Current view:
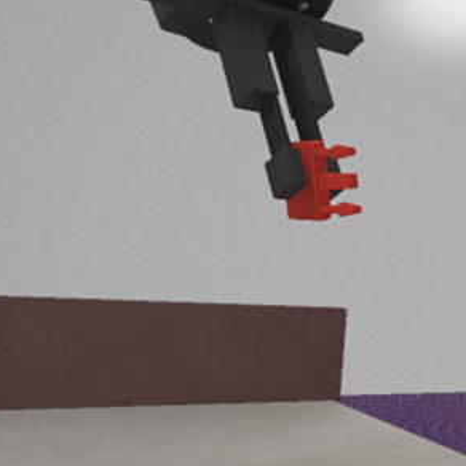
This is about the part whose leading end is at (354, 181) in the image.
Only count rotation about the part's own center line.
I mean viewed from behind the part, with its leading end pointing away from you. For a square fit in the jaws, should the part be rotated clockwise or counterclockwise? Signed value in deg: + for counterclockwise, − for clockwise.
14
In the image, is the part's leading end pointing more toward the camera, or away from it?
toward
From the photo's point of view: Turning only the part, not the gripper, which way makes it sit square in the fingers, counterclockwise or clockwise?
clockwise
